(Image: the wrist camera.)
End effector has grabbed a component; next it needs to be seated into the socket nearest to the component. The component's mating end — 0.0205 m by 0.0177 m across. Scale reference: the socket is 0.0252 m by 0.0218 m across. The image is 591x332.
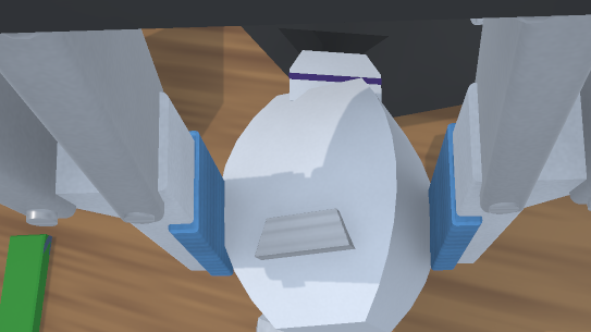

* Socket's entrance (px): (330,49)
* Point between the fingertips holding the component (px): (331,232)
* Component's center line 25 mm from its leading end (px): (332,164)
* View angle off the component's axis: 60°
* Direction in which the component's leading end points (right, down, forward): [-0.01, -0.98, 0.19]
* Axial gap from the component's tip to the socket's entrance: 4 mm
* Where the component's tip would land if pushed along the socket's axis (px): (331,45)
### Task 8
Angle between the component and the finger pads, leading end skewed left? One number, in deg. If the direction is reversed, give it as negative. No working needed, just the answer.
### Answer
-1
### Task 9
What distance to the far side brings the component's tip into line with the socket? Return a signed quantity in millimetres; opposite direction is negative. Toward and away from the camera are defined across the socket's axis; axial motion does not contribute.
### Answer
2
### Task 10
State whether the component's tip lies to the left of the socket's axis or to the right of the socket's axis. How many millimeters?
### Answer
0 mm
